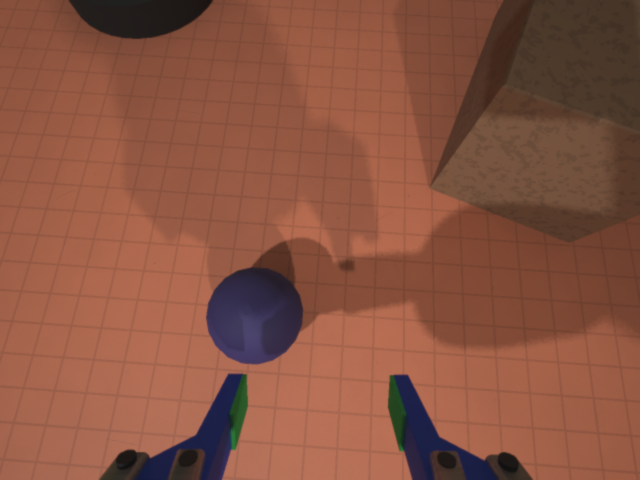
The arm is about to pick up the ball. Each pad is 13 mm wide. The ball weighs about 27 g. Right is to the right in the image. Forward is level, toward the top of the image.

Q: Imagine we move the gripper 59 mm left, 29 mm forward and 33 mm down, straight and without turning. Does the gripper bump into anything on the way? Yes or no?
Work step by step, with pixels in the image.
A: Path of the gripper's tip: (318, 390) to (191, 315)
Height above the table: 56 mm to 23 mm
After 49 mm, a finger hits the ball at (286, 333).
Answer: Yes

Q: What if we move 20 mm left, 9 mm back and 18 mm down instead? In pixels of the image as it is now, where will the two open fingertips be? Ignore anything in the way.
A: (203, 408) and (330, 409)
